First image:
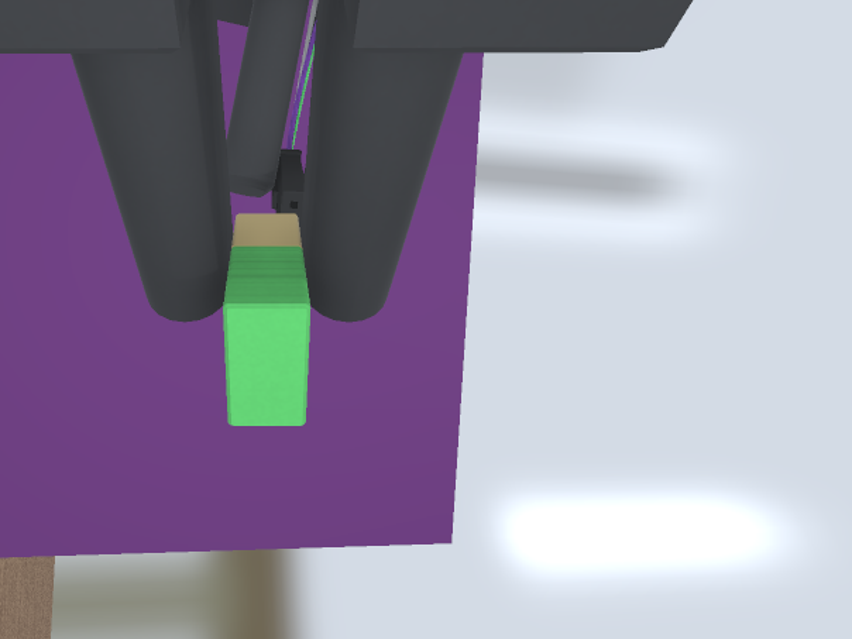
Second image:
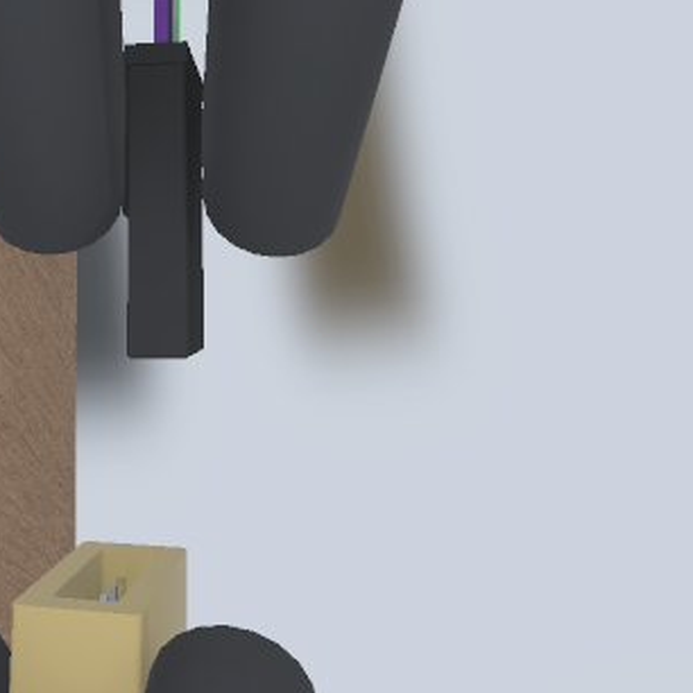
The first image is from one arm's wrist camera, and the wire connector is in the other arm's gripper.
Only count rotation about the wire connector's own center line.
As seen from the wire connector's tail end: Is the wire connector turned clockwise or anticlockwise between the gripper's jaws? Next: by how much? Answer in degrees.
8° clockwise
